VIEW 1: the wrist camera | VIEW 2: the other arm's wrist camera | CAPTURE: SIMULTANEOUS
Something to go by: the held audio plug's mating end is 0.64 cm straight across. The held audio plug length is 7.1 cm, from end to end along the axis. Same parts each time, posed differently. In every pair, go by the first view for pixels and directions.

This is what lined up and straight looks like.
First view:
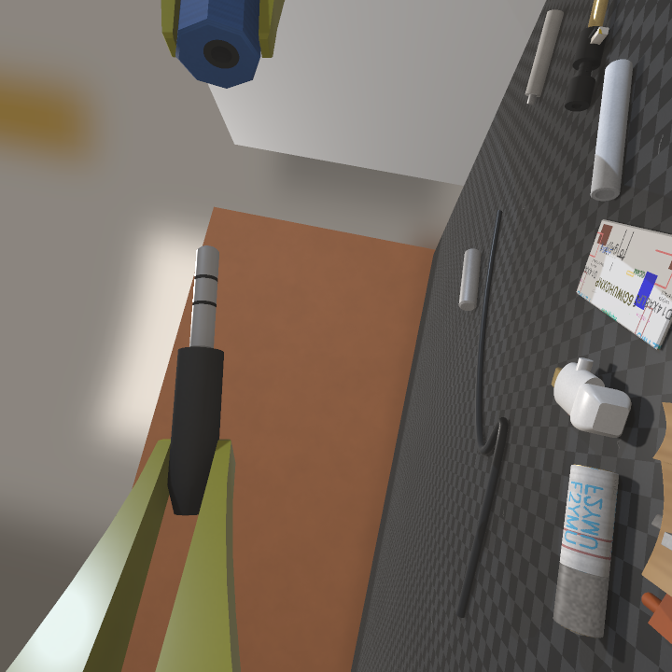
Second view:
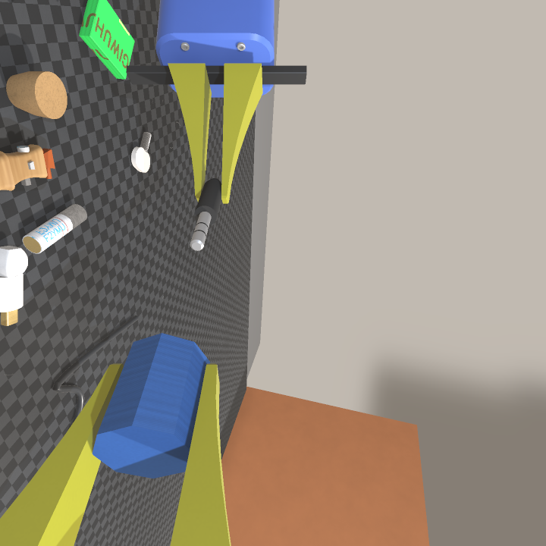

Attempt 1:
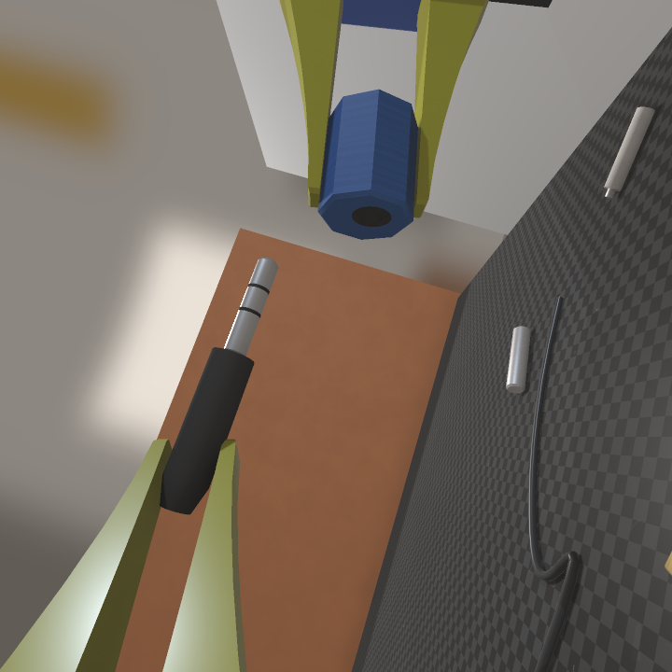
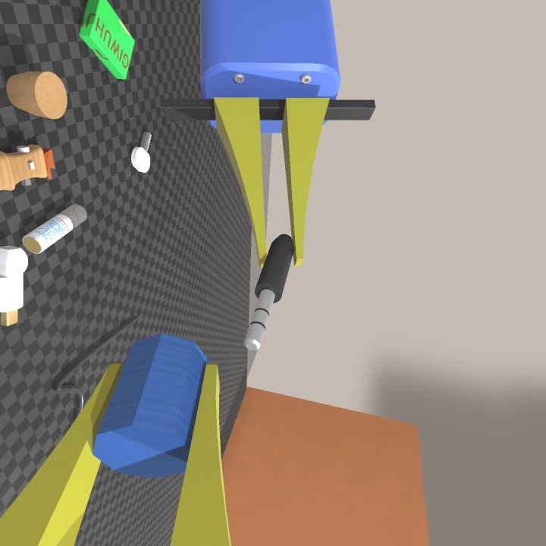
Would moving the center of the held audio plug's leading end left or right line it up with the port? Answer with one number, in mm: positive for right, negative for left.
27.8
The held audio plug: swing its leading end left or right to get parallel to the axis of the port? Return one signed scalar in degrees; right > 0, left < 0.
-12
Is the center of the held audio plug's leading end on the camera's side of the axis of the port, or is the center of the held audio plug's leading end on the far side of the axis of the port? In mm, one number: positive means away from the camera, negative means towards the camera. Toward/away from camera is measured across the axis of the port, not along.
10.6

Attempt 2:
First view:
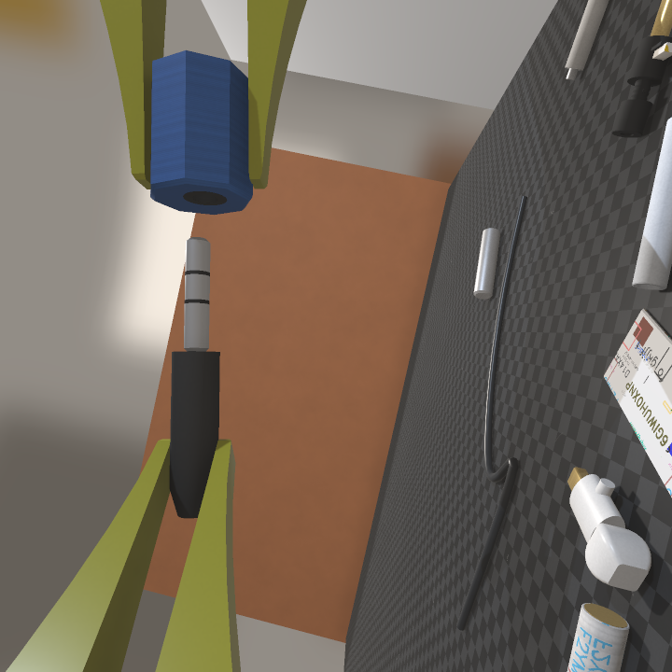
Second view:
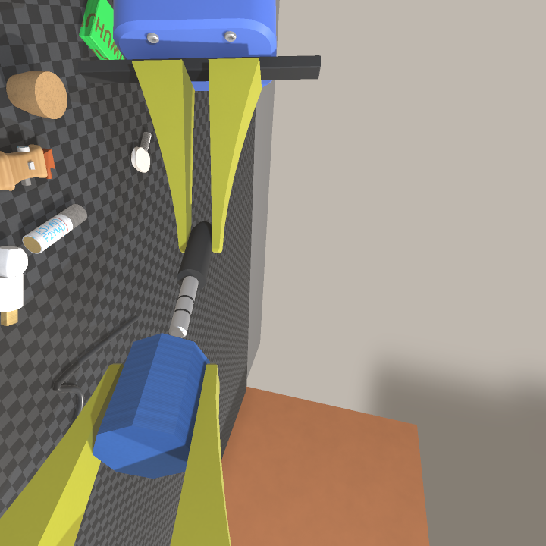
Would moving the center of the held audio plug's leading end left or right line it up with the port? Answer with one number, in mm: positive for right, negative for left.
1.7
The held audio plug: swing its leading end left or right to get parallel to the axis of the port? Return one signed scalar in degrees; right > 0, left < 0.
0
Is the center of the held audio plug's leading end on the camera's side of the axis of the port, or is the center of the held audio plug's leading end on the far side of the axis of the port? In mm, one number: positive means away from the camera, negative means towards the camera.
1.4
